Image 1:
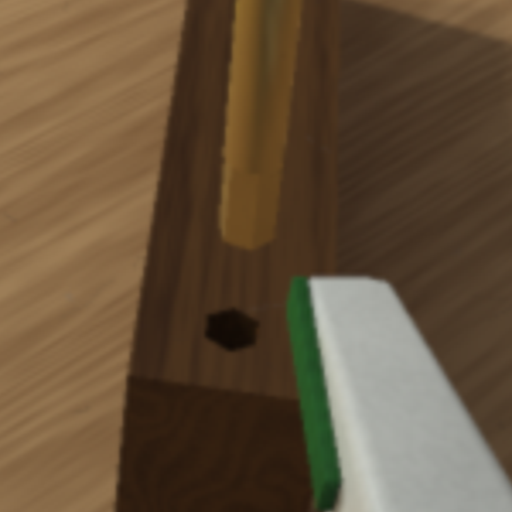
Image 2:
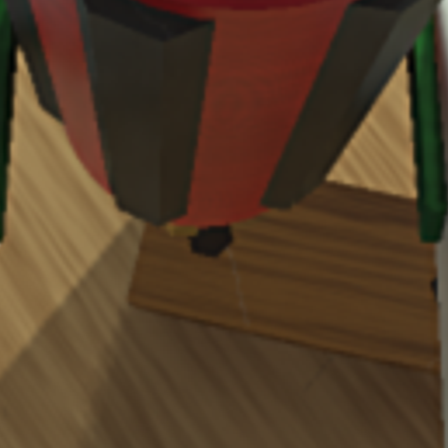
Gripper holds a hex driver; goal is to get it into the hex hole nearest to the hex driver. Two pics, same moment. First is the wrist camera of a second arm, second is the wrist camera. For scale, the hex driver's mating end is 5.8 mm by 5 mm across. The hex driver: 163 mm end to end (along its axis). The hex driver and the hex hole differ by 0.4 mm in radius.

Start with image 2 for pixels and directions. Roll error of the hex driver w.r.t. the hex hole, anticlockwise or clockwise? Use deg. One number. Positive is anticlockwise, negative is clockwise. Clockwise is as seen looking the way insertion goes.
13

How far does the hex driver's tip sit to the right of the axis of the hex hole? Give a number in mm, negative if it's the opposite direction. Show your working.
Tip at (183, 216), hex hole at (209, 234)
Gap along the axis ≈ 17.5 mm
Pushed straight in, it lands at (187, 227)
Its miss has a component of 22.5 px to the left
Scale that way ≈ 7.59 px/mm
Offset = 22.5 / 7.59 = 3.0 mm
Final answer: -3.0

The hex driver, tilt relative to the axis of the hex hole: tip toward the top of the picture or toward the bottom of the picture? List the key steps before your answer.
Tip at (183, 216)
50 mm back along its center line: (191, 155)
If it were straight, that would be at (167, 172)
The difference has a component of 16.5 px toward the top of the picture
At about 10.23 px/mm, that's 16.5 / 10.23 = 1.6 mm
Its rear end leans asin(1.6 / 50) = 2° that way, so its tip points toward the bottom of the picture
Final answer: down

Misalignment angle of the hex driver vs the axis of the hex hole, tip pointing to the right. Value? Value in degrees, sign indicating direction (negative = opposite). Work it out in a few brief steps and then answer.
Tip at (183, 216)
50 mm back along its center line: (191, 155)
If it were straight, that would be at (167, 172)
The difference has a component of 23.6 px to the right
At about 10.37 px/mm, that's 23.6 / 10.37 = 2.3 mm
Its rear end leans asin(2.3 / 50) = 3° that way, so its tip points to the left
Final answer: -3
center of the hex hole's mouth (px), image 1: (232, 329)
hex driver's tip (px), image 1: (246, 233)
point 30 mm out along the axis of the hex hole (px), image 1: (265, 118)
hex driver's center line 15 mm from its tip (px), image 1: (258, 113)
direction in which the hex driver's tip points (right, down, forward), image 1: [0.02, 0.79, 0.61]
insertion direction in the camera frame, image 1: [-0.02, 0.77, 0.64]
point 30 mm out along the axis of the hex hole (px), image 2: (205, 215)
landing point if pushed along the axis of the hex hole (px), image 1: (227, 350)
